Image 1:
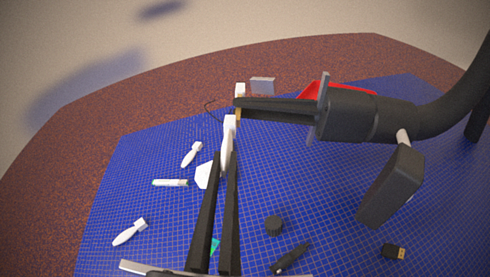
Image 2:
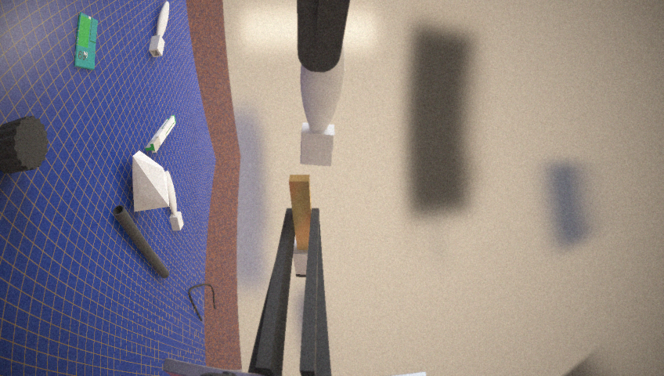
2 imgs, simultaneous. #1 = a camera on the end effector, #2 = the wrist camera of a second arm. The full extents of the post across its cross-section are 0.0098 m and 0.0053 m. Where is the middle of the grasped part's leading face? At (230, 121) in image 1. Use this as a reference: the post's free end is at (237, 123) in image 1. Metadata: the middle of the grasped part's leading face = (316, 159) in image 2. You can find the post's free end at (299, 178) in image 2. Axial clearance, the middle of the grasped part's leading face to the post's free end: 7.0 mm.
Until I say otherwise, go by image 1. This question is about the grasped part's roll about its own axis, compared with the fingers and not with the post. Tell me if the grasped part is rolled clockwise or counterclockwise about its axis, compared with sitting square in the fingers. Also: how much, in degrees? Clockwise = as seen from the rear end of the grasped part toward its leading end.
0.0°

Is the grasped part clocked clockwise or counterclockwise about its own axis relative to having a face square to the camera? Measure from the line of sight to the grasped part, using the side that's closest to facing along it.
counterclockwise

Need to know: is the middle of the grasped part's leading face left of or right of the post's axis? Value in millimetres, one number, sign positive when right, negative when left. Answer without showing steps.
-6

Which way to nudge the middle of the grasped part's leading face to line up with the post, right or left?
right

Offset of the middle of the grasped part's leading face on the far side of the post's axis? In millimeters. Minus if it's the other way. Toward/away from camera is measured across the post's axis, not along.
-8

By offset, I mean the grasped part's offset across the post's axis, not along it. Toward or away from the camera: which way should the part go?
Away from the camera

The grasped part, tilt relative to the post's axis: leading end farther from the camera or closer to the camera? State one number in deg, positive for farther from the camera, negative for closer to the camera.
4.7

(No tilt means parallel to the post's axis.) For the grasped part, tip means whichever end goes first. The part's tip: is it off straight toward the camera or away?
Away, by 4.7°.

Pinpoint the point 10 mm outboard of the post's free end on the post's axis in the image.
(236, 130)

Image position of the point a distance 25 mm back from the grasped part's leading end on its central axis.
(228, 137)

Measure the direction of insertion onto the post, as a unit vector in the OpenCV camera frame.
[0.03, -0.67, 0.74]

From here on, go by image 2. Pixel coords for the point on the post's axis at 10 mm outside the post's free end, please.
(297, 160)

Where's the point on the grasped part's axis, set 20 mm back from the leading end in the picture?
(318, 122)

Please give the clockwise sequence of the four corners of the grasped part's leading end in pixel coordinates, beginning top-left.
(301, 152), (331, 154), (331, 166), (300, 164)

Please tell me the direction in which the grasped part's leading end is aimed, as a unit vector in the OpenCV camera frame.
[-0.09, 0.77, 0.64]

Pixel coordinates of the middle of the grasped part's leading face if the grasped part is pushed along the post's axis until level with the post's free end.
(316, 171)

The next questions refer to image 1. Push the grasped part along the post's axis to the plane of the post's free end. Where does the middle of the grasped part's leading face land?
(231, 117)

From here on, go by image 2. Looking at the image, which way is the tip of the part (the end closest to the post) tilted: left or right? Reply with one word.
left

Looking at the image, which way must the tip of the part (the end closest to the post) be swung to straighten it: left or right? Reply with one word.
right

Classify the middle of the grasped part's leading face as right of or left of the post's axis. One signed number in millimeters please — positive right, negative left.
9

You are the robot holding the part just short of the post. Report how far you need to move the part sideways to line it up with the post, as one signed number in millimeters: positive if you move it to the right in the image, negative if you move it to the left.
-9 mm
